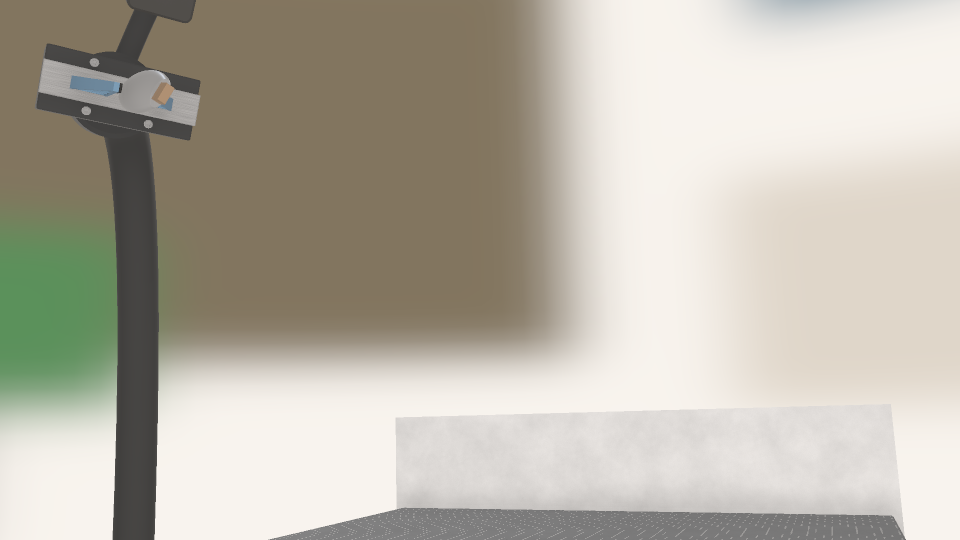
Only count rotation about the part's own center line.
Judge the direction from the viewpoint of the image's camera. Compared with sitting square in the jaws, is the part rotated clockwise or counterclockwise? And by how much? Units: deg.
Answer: 20.9° clockwise

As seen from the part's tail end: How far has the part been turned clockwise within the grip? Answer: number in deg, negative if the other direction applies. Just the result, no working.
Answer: -20.9

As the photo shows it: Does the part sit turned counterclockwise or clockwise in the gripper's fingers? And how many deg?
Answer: 20.9° clockwise

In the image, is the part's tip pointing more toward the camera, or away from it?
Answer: Toward

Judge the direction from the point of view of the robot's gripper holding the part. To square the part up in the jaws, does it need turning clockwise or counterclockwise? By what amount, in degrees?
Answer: 20.9° clockwise
